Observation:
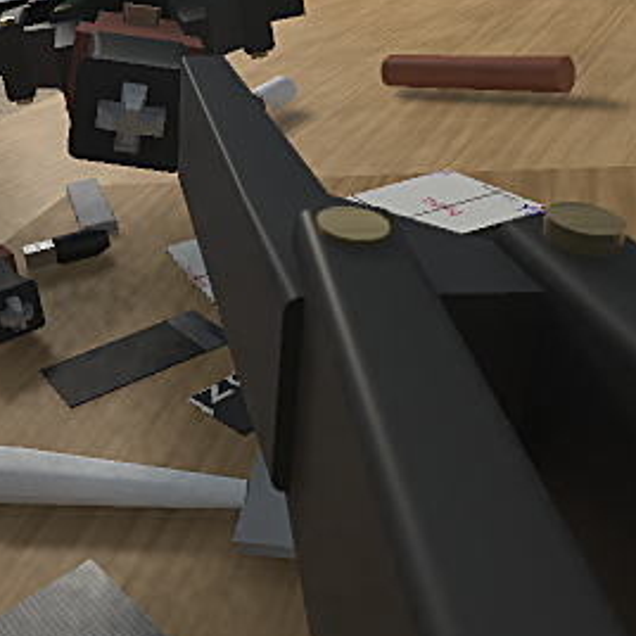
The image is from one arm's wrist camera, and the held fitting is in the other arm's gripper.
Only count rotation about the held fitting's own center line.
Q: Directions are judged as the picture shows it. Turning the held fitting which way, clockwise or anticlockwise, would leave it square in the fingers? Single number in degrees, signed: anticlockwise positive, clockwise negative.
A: 19.1
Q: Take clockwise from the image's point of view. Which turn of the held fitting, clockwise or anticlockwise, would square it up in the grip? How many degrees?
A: anticlockwise, 19.1°
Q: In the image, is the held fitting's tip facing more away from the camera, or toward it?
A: toward
